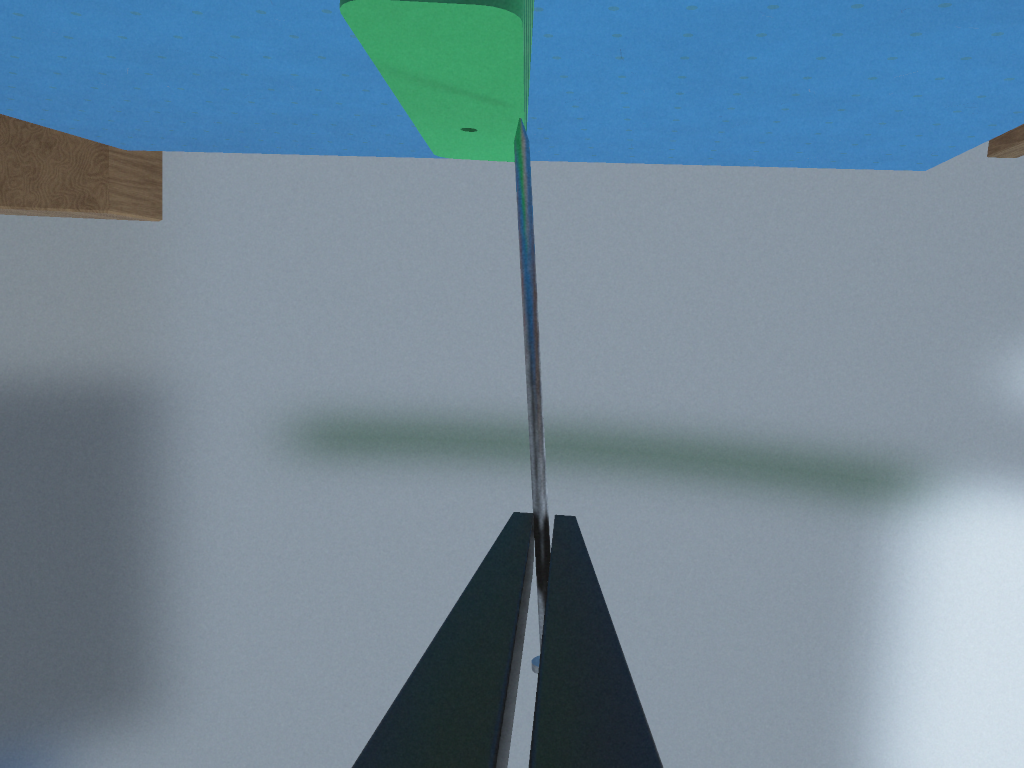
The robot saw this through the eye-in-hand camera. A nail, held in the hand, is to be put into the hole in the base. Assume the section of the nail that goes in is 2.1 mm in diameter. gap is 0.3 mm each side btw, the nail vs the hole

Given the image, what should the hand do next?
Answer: Swing the nail's rear end 6 degrees to the left and 6 degrees further from the camera, pivoting on its tip. Shift the nail 7.0 mm to the left and 14.3 mm further from the camera. Then guide it straight in.
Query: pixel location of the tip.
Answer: (520, 118)
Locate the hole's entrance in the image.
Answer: (469, 129)
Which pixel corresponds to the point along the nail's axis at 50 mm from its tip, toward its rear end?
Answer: (540, 500)
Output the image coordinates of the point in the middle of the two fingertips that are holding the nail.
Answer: (544, 540)
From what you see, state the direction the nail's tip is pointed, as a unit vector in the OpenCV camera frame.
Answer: [-0.05, -1.00, -0.02]
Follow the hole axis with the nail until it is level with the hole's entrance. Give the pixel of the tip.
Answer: (520, 109)
